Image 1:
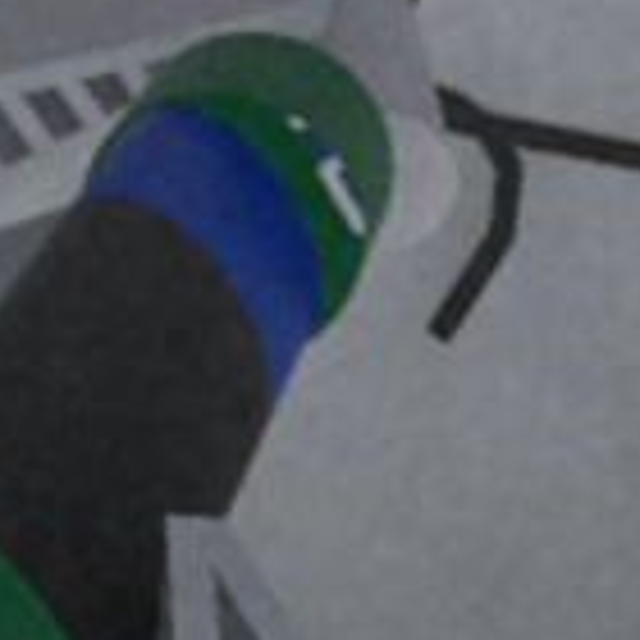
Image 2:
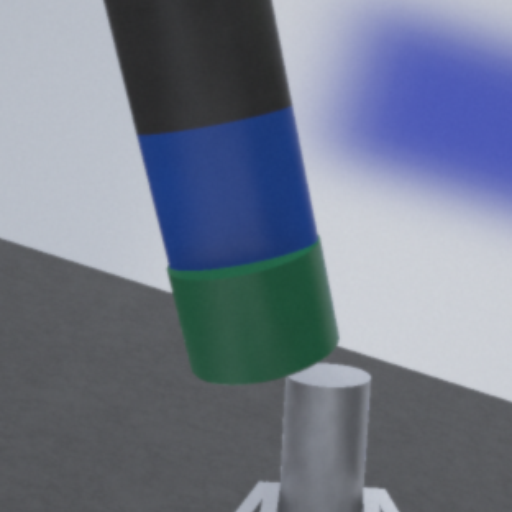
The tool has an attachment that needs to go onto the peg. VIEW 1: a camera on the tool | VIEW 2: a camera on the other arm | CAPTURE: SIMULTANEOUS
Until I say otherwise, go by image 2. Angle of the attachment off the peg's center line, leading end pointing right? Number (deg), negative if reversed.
+14

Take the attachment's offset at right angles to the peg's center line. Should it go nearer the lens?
No

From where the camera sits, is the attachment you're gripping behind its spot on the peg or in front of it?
In front

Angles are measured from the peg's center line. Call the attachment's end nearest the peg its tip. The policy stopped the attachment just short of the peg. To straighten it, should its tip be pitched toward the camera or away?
Its tip should be pitched toward the camera.

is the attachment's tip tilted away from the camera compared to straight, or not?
yes
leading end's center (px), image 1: (260,159)
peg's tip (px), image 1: (378,183)
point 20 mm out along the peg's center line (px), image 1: (406,323)
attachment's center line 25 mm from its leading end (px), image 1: (182,293)
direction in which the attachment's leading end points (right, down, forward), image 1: [0.26, -0.25, 0.93]
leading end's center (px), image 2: (265,352)
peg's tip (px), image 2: (328,374)
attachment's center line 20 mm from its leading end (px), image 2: (233,205)
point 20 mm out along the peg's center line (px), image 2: (336,229)
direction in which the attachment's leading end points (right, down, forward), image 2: [0.18, 0.94, 0.30]
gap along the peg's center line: 4 mm
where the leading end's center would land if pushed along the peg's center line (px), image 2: (264,382)
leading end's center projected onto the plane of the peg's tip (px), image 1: (257,134)

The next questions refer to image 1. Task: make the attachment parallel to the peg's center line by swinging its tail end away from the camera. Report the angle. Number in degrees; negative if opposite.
+9

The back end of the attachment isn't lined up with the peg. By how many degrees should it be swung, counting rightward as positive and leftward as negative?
+13°
